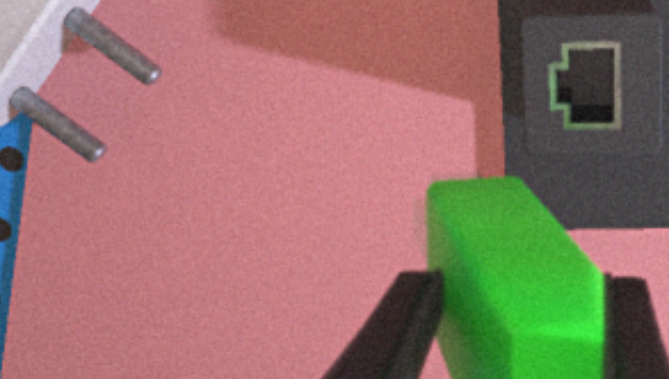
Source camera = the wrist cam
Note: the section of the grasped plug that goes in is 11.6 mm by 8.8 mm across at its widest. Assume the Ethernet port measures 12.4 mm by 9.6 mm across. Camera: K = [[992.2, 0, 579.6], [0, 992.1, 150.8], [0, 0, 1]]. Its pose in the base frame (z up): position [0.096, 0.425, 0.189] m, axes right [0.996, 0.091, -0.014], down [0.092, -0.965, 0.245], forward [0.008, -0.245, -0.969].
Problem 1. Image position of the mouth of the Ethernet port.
[591, 86]
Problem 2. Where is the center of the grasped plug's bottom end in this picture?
[453, 213]
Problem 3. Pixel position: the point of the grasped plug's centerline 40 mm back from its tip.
[523, 334]
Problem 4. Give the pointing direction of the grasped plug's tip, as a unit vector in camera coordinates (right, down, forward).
[-0.29, -0.24, 0.93]
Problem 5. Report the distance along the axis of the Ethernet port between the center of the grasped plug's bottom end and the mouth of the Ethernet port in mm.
Unclear when looking along the axis: about 28 to 45 mm. A side view would settle it.
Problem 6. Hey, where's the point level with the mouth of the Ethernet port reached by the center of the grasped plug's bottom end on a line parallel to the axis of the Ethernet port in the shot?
[479, 155]
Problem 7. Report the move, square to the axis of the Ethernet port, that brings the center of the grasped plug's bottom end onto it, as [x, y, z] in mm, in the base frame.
[17.5, 13.4, 0.0]
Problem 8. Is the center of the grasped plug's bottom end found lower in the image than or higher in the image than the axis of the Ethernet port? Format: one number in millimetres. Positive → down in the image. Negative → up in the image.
+11.7
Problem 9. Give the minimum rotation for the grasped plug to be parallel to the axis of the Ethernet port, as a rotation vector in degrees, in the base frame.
[1, -18, 0]
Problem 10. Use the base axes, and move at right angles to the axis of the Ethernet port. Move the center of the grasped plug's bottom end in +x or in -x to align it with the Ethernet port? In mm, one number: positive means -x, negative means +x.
-17.5
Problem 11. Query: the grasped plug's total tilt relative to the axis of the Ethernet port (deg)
18°
